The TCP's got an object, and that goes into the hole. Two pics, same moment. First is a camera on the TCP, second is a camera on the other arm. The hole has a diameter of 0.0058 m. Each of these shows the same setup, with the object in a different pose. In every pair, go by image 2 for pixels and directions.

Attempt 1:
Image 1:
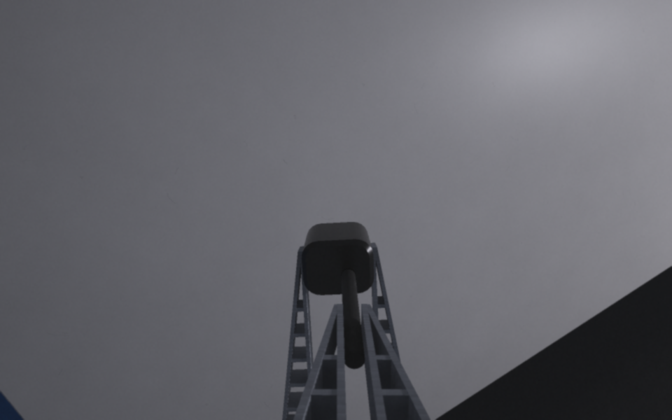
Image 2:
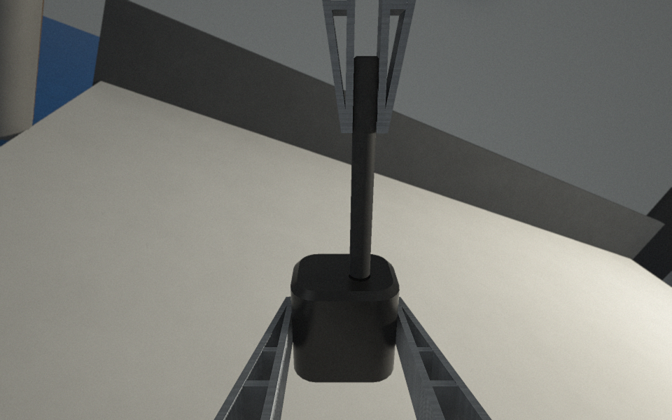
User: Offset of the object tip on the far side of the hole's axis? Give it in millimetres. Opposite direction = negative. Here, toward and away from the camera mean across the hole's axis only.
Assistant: 0
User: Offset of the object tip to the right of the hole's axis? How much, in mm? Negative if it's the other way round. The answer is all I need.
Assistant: 0
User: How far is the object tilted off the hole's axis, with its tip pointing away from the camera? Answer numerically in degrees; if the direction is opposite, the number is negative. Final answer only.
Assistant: 0.0
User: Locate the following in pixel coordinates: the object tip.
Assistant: (359,274)
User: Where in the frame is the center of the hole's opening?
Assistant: (359,275)

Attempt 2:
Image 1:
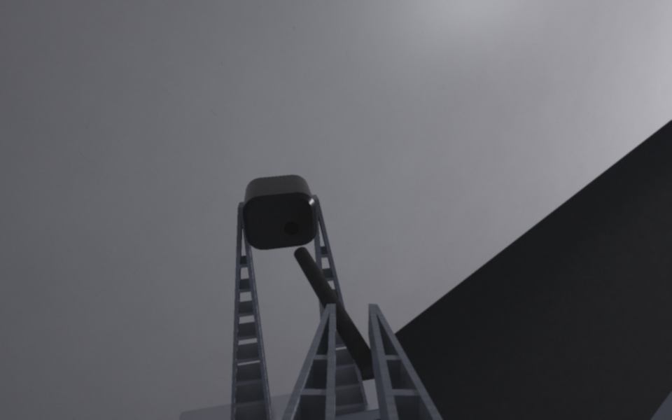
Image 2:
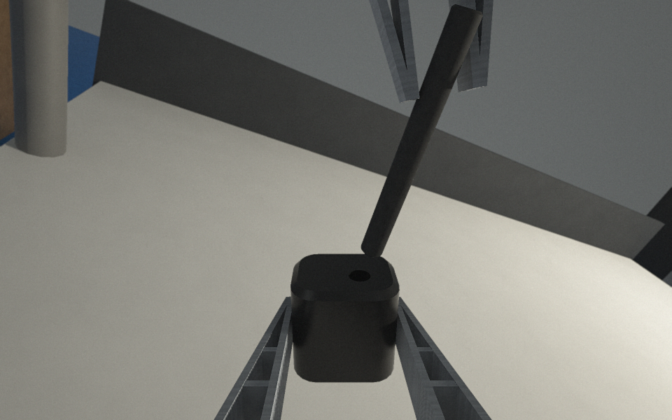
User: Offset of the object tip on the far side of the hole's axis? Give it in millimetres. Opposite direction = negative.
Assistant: -5
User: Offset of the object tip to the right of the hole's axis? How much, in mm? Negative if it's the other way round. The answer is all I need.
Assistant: 3
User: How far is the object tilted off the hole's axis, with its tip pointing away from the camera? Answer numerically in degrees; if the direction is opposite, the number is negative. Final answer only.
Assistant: 10.0
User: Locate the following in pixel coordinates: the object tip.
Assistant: (371,250)
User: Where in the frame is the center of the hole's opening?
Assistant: (359,275)

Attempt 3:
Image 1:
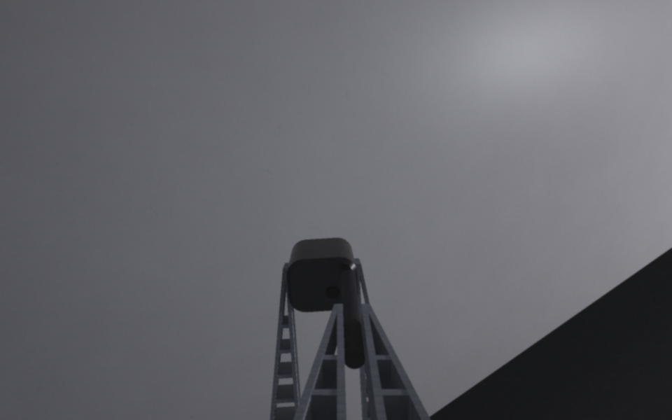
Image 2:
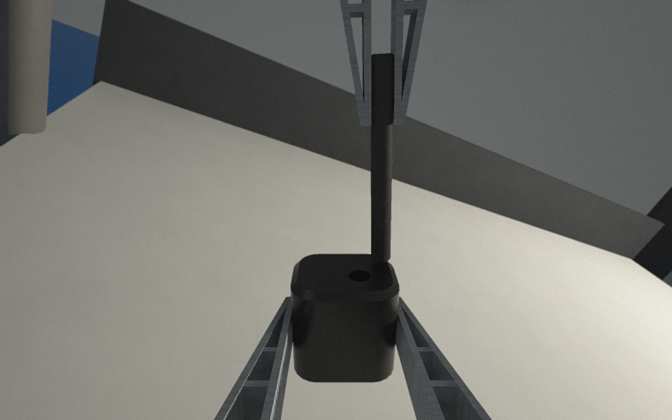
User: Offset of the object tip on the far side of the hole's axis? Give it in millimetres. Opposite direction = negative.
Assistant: 8
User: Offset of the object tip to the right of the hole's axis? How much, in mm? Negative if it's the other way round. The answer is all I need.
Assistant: 5
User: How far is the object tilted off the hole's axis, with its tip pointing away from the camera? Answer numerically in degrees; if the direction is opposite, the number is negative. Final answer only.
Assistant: 0.4
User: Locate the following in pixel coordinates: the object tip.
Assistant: (380,258)
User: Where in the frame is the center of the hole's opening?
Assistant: (359,275)
